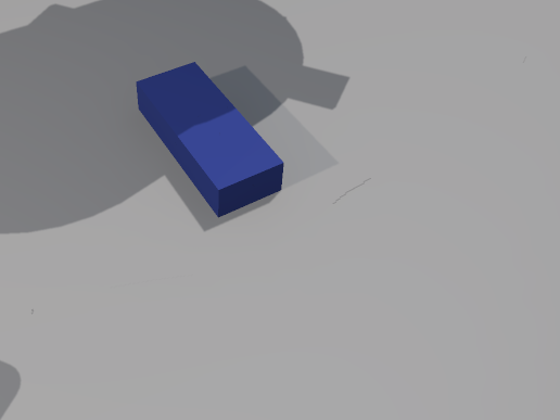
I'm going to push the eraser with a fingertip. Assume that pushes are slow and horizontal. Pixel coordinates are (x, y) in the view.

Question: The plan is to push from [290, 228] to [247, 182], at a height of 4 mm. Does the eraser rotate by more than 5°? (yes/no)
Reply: no
